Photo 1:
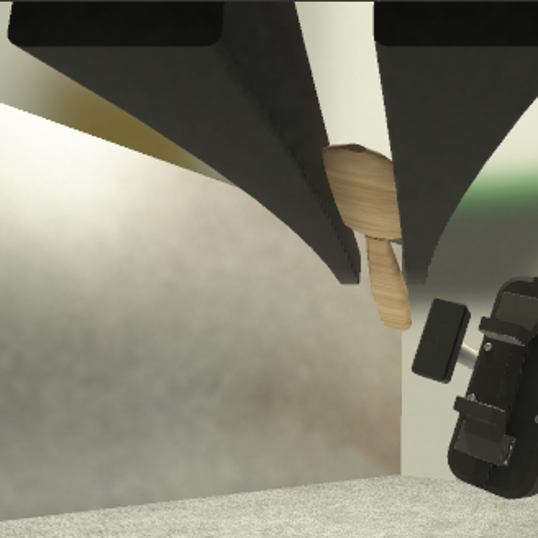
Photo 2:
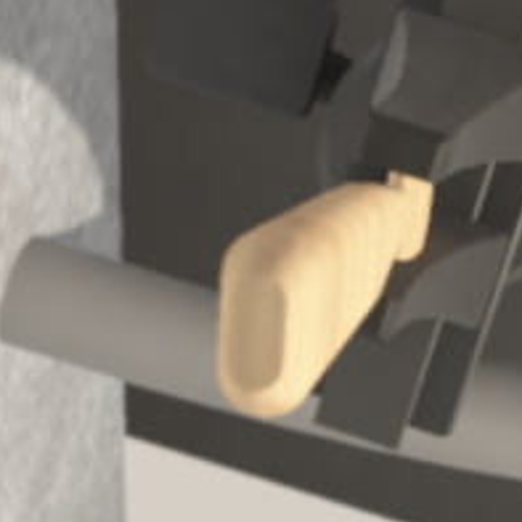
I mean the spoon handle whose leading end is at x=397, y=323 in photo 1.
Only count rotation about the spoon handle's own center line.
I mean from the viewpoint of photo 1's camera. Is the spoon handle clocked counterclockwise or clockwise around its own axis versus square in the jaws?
Clockwise

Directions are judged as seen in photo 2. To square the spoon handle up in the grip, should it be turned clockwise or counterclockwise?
Clockwise

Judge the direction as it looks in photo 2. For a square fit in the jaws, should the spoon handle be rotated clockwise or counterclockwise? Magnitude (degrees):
Clockwise, 13°

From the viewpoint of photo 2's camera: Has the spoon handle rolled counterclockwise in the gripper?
Yes
